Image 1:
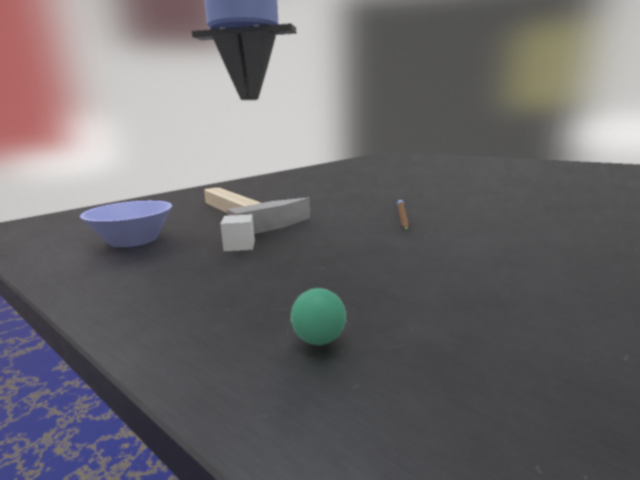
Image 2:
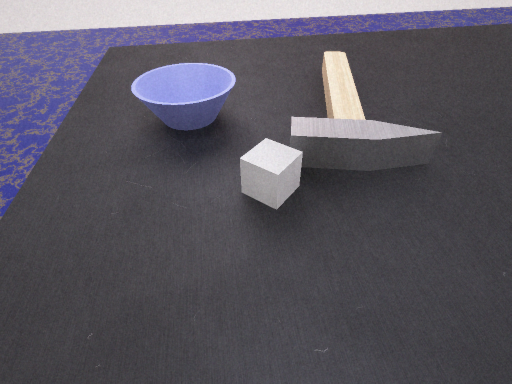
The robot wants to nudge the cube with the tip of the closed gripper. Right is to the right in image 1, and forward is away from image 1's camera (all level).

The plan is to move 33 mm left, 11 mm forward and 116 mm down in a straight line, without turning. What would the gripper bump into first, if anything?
Nothing
